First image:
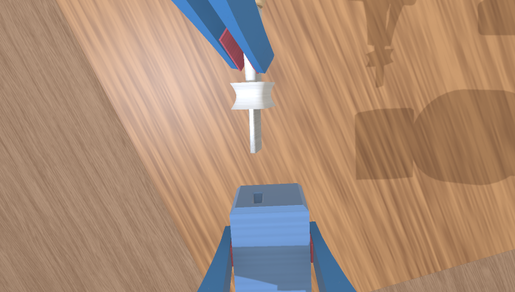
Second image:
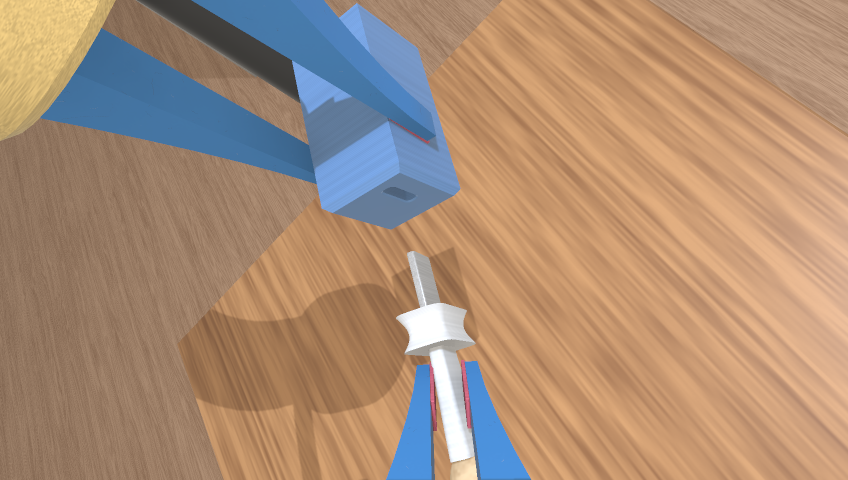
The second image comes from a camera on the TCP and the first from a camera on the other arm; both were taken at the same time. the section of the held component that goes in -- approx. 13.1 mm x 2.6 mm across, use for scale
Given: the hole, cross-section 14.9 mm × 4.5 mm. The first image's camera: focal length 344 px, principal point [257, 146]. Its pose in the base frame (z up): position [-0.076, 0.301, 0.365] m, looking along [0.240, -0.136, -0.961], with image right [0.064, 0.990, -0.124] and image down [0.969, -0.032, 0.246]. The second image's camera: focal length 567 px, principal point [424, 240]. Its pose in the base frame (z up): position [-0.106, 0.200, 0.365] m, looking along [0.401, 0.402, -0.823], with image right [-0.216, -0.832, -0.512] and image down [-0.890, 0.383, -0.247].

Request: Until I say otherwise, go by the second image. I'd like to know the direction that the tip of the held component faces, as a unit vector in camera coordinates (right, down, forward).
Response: [-0.24, -0.92, 0.32]
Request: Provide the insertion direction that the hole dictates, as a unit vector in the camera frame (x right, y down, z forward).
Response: [-0.24, -0.90, 0.36]
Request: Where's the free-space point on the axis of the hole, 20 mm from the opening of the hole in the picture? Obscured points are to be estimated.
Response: [414, 248]
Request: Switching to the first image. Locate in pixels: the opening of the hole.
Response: [257, 197]
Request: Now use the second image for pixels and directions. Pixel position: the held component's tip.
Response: [417, 255]
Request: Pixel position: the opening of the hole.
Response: [400, 195]
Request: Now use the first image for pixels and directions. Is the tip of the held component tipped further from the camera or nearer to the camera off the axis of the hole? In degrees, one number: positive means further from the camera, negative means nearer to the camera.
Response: -1
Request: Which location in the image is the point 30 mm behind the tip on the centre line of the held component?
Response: [253, 85]
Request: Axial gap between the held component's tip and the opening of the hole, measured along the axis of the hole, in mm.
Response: 21.9 mm
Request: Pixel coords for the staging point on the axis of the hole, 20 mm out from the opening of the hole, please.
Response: [255, 155]
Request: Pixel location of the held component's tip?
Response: [256, 150]
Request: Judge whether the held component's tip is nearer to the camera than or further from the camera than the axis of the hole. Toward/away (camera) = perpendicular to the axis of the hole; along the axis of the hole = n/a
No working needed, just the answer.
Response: further
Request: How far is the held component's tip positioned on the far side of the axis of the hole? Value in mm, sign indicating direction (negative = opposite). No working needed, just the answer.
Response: +2.0
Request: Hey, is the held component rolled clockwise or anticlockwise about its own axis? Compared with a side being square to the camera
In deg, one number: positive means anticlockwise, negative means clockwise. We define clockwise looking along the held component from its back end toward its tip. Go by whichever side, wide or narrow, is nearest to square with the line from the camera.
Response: -14
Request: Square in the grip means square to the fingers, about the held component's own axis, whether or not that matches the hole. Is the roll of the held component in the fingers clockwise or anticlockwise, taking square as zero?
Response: anticlockwise
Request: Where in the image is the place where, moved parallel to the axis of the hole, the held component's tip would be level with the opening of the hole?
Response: [258, 195]
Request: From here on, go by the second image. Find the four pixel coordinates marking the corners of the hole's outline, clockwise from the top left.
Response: [381, 192], [391, 186], [418, 197], [408, 202]
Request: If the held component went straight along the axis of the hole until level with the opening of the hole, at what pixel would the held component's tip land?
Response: [402, 197]
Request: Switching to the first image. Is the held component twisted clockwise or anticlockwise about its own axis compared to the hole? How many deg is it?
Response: clockwise, 12°
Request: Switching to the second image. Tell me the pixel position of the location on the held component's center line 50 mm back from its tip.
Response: [457, 409]
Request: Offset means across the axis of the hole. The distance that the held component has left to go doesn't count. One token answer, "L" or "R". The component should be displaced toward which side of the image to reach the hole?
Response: L
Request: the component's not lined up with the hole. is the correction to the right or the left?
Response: to the left
